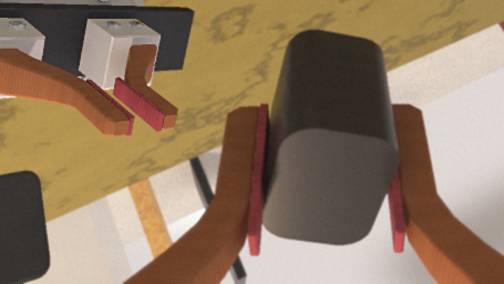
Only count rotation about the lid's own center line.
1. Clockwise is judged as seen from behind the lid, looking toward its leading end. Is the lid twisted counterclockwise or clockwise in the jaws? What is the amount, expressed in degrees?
14° clockwise
